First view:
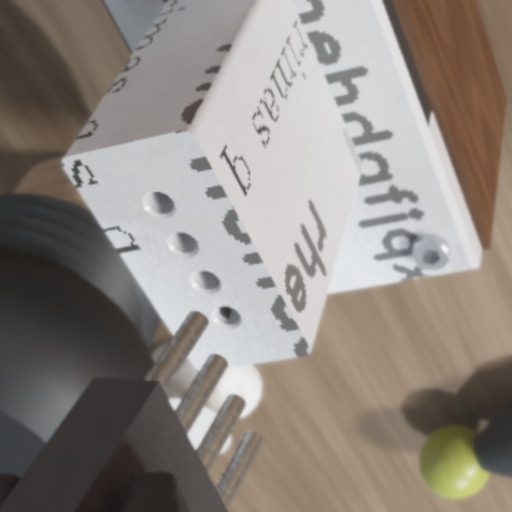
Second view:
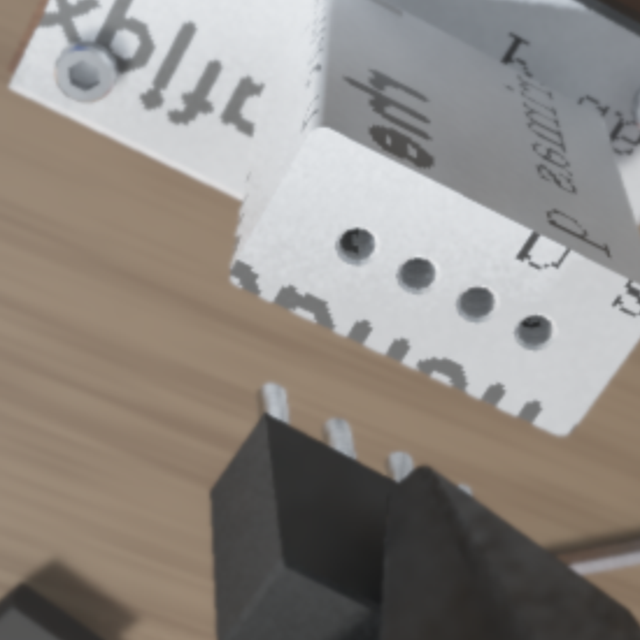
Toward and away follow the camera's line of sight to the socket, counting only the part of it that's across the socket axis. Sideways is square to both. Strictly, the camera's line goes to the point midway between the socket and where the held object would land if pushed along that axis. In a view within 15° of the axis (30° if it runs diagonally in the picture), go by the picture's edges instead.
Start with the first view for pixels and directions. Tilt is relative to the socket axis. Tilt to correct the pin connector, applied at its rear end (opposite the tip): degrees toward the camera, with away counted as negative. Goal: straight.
4°

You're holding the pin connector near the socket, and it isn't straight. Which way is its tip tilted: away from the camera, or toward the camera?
toward

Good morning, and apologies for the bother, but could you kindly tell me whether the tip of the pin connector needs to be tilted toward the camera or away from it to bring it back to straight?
Away

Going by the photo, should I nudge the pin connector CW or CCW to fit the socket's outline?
Nudge it 5° CCW.

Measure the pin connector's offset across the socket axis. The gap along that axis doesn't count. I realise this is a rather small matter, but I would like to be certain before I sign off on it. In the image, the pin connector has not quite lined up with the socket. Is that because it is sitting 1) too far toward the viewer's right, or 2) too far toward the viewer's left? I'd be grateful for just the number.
1

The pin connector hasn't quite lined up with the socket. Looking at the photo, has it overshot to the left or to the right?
It has overshot to the right.

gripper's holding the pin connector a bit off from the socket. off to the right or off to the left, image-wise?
to the right

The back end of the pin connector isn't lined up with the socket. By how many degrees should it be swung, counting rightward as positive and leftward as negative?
+9°
